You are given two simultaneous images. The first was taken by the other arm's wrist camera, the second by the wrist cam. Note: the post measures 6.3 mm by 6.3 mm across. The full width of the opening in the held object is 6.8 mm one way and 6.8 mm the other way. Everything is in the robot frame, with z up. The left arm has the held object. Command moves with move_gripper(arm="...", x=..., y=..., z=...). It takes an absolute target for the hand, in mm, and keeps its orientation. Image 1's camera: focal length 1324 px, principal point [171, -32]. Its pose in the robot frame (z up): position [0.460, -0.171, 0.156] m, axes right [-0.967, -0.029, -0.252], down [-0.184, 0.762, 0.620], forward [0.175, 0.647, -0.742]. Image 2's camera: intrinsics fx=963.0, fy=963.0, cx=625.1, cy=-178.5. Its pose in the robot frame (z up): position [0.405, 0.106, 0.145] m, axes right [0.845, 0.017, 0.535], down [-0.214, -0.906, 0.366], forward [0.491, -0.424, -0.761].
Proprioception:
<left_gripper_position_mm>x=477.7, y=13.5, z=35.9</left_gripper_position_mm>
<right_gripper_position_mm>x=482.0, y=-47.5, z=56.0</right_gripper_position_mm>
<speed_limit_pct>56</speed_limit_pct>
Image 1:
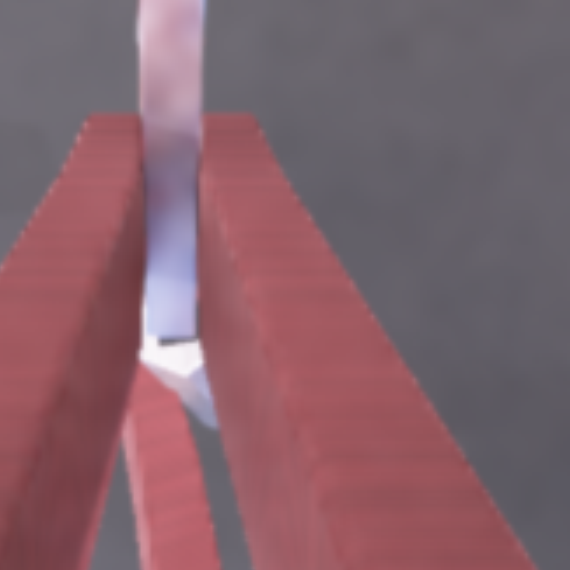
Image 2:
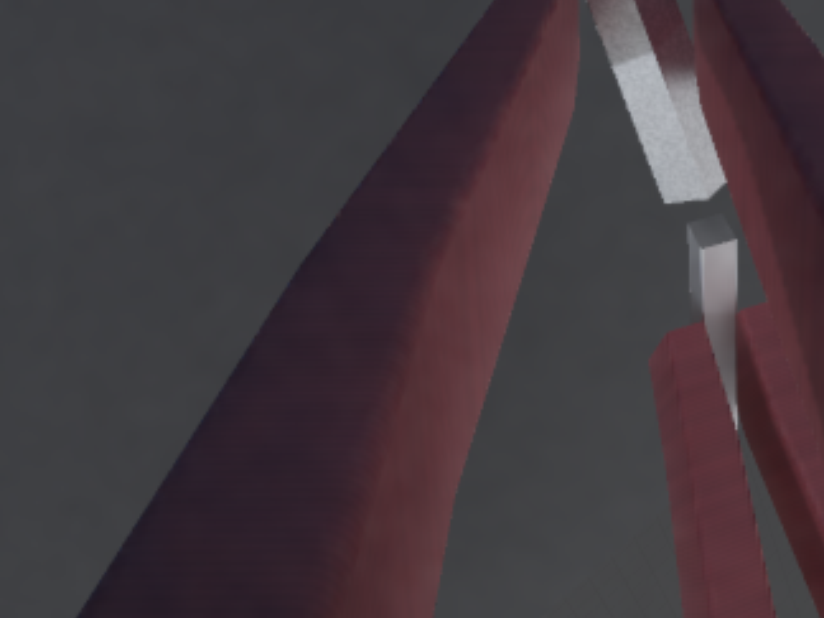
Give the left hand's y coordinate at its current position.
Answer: 13.5

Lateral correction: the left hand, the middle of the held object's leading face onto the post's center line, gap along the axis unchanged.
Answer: move_gripper(arm="left", x=477.8, y=14.0, z=39.9)

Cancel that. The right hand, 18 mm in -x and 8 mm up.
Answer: move_gripper(arm="right", x=464.0, y=-47.5, z=64.0)
